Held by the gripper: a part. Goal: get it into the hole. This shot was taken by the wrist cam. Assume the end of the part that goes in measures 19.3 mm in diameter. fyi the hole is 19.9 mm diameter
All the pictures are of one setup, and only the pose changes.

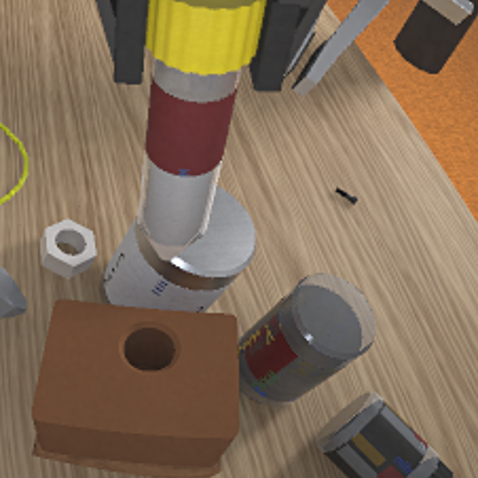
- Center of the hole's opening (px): (149, 347)
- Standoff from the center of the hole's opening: 65.6 mm

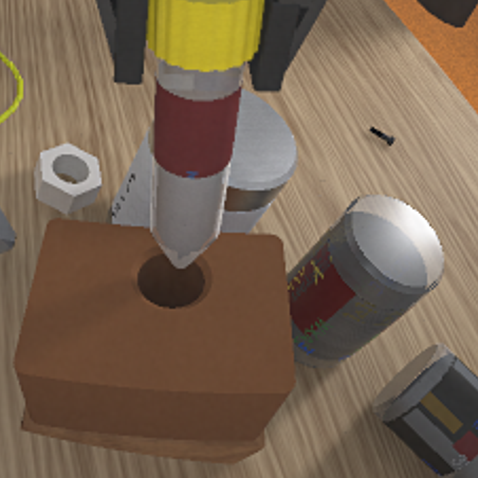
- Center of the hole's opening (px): (171, 276)
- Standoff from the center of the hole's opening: 0.7 mm

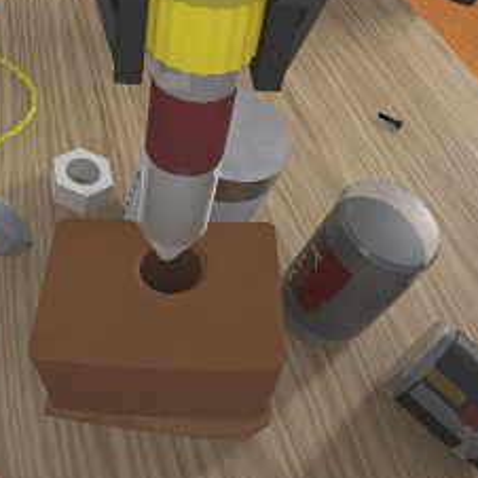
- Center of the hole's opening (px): (170, 264)
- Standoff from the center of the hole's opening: 11.1 mm
